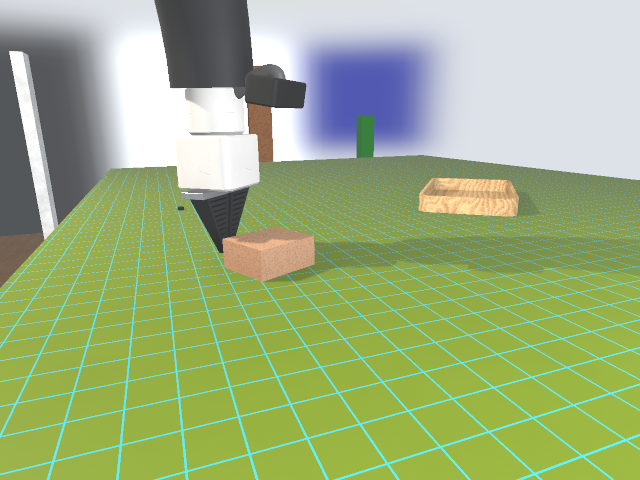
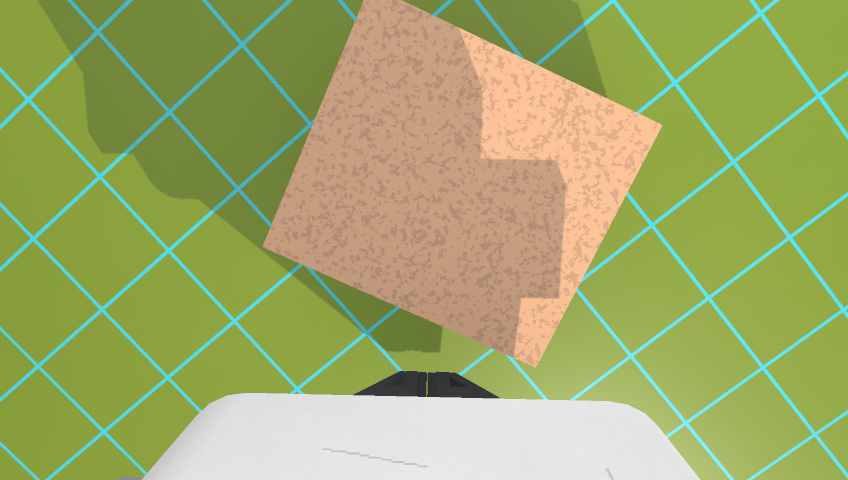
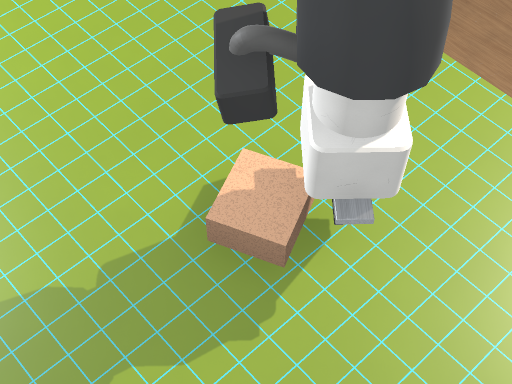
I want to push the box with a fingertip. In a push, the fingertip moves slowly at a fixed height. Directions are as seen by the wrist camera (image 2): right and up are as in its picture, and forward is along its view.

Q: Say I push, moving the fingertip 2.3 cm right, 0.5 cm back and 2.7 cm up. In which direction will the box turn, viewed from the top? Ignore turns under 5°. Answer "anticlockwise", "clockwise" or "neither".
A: anticlockwise
